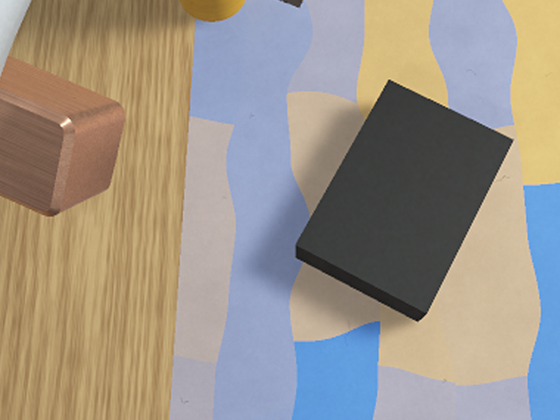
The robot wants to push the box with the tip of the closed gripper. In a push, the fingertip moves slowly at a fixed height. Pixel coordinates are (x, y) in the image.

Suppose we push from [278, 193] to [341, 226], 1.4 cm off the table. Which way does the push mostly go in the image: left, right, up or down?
right

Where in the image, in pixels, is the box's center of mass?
[403, 199]

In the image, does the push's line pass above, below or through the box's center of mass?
Below it

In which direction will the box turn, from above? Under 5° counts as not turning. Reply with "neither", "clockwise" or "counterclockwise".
counterclockwise
